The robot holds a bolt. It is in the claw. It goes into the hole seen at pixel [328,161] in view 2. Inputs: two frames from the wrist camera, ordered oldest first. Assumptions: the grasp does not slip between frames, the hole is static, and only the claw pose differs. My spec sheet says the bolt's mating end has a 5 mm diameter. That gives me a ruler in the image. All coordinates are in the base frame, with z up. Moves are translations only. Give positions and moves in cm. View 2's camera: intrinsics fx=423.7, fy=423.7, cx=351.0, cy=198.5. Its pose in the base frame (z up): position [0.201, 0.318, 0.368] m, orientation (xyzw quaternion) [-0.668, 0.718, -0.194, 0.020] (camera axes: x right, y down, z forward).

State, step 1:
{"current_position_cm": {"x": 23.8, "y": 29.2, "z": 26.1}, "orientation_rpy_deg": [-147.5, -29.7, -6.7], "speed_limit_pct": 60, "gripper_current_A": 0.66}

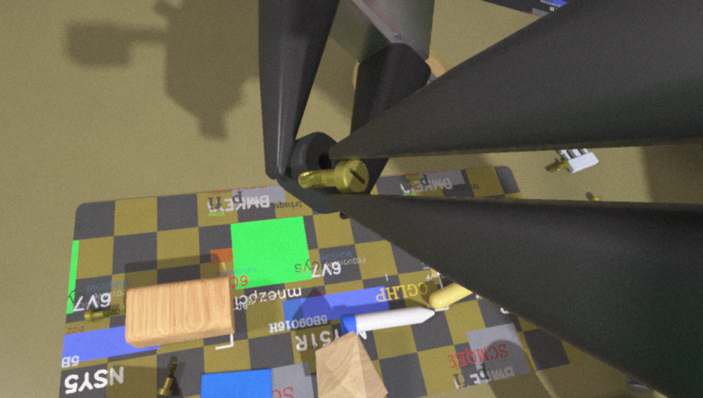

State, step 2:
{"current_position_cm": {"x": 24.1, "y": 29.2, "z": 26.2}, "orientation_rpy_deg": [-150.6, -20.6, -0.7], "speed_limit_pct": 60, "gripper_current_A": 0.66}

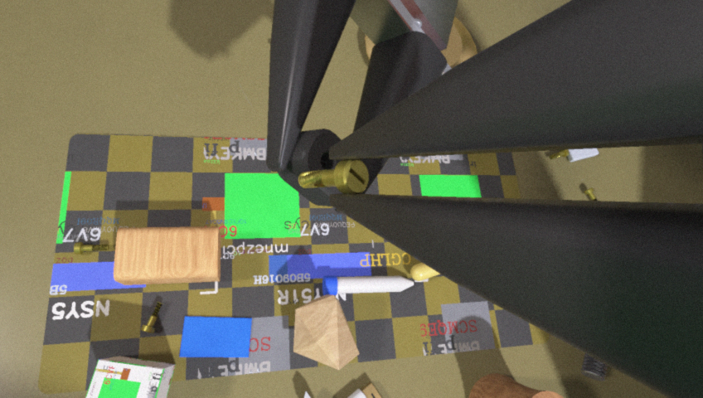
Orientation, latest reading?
[-150.6, -20.6, -0.7]
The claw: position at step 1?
{"x": 23.8, "y": 29.2, "z": 26.1}
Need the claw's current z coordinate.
26.2
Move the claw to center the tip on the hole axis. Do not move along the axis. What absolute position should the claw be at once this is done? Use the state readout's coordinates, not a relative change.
{"x": 24.8, "y": 28.3, "z": 25.9}
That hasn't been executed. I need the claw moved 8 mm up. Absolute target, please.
{"x": 24.1, "y": 29.2, "z": 27.0}
